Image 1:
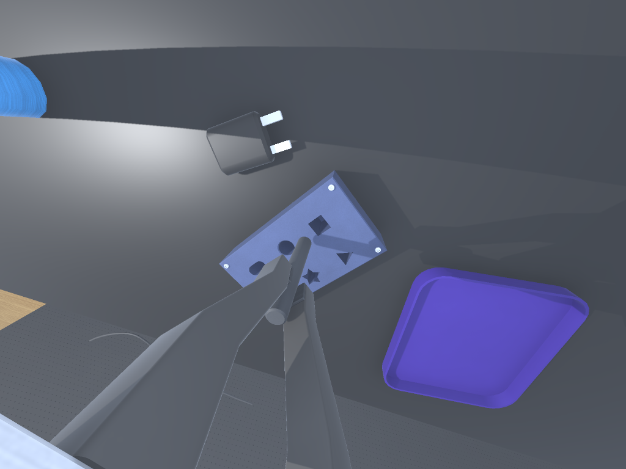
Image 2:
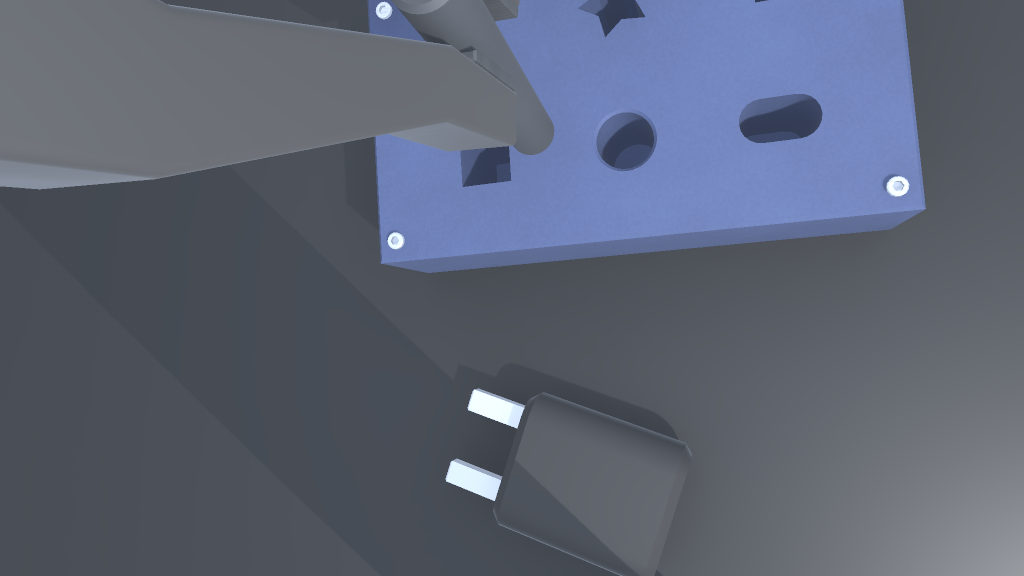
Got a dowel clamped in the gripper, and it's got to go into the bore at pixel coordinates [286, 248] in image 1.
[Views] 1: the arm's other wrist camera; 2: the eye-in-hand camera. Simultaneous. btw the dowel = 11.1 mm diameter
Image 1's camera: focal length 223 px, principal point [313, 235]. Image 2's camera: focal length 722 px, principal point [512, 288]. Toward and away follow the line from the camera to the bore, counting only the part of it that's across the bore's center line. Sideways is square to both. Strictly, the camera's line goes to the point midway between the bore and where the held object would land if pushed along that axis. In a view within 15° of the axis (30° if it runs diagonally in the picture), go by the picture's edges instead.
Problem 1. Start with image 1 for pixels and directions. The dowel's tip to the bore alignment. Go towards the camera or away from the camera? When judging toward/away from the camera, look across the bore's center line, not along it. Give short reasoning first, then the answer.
Image 1: tip at [304, 242], bore at [286, 248]
Image 2: tip at [532, 133], bore at [624, 139]
Let g be the gap along the axis, d the offset away from image 1's camera, and s the offset to the right in image 1
s ≈ 12.0 mm
In image 1 it looks -10.9 mm out along the axis: 0.51 g + 0.86 d - 0.05 s = -10.9
In image 2 it looks -19.1 mm across the axis (right is positive): 0.99 d - 0.15 s = -19.1
Solving: g = 9.3 mm, d = -17.5 mm
So: away
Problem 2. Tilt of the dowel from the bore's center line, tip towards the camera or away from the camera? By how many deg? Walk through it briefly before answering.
If it were straight, the dowel would be seen about 28° from end-on
It's seen about 30° from end-on
Its back end leans 30 - 28 = 2° away from the camera, so its tip points towards the camera
So: towards, 2°
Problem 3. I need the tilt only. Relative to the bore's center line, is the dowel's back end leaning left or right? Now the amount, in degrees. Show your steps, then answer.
Tip at [304, 242]
50 mm back along its center line: [289, 281]
If it were straight, that would be at [291, 278]
The difference has a component of 0.8 px left
At about 1.66 px/mm, that's 0.8 / 1.66 = 0.5 mm
Its back end leans asin(0.5 / 50) = 1° that way, so its tip points right
So: left, 1°
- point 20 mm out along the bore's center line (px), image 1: [280, 260]
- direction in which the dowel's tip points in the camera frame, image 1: [0.15, -0.45, 0.88]
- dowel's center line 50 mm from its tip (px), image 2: [476, 53]
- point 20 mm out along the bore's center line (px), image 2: [613, 116]
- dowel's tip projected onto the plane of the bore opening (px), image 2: [541, 143]
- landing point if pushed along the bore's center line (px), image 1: [306, 237]
